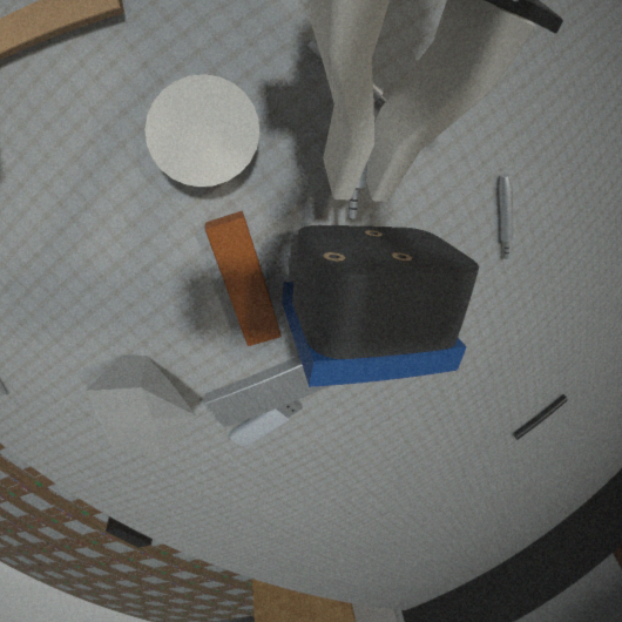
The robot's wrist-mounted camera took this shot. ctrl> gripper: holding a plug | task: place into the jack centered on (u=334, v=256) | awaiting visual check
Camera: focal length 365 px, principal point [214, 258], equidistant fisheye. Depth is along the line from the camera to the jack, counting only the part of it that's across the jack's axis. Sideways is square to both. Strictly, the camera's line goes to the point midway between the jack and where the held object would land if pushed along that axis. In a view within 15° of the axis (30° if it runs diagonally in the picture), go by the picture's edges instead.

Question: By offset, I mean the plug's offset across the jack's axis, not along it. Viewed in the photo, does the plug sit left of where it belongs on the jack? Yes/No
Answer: No
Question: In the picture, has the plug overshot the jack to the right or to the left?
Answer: It has overshot to the right.
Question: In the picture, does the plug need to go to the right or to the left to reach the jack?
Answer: It needs to go to the left.
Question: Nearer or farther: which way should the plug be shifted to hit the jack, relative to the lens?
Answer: Nearer
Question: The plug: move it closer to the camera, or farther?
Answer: Closer
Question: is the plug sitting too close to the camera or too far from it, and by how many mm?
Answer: too far from the camera, 25.7 mm
